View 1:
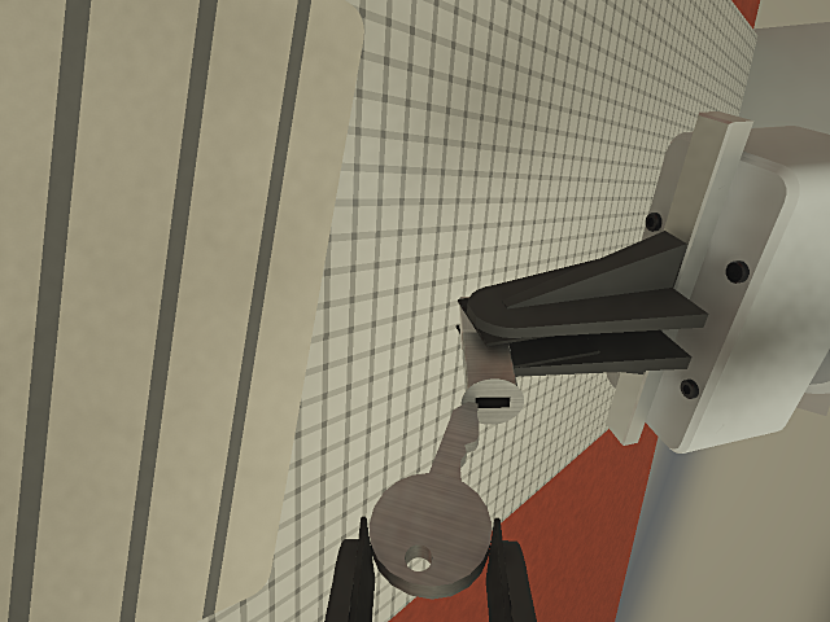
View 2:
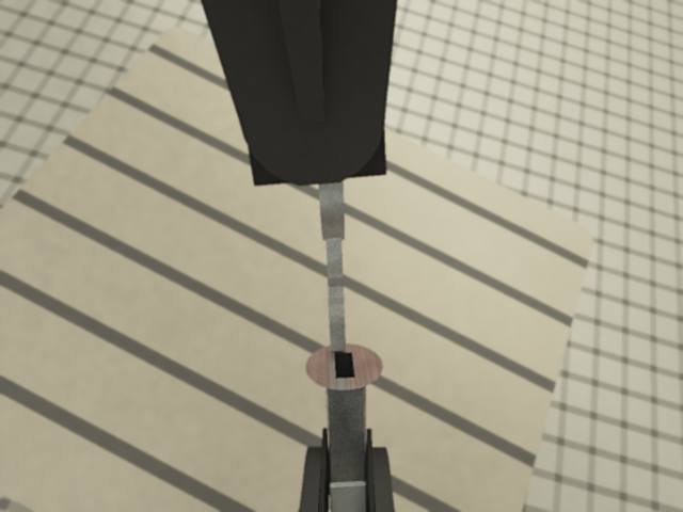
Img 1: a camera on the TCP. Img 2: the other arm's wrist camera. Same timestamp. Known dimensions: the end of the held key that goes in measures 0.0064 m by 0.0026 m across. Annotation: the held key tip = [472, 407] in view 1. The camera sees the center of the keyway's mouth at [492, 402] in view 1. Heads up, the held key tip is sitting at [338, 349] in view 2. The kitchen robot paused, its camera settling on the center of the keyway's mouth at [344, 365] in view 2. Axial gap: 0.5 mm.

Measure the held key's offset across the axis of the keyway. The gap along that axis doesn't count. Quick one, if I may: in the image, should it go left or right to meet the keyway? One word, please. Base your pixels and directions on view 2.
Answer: right
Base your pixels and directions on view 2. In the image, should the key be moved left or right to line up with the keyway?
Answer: Right
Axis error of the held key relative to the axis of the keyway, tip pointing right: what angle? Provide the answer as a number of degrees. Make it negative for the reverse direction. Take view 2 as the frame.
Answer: 1
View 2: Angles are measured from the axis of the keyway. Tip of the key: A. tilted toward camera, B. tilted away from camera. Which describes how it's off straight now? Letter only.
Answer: A
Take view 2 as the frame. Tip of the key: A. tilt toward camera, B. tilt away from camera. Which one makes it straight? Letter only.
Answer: B
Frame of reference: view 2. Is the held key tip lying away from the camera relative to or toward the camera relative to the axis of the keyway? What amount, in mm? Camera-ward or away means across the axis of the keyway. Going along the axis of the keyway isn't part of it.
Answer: Away, 4 mm
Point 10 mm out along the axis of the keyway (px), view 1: [498, 441]
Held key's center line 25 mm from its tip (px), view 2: [332, 201]
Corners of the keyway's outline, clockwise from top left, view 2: [334, 353], [351, 352], [355, 377], [335, 378]
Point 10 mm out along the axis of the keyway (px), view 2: [343, 309]
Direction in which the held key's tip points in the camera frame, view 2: [0.04, 1.00, 0.05]
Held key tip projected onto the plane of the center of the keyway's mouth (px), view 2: [338, 351]
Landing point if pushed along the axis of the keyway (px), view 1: [472, 405]
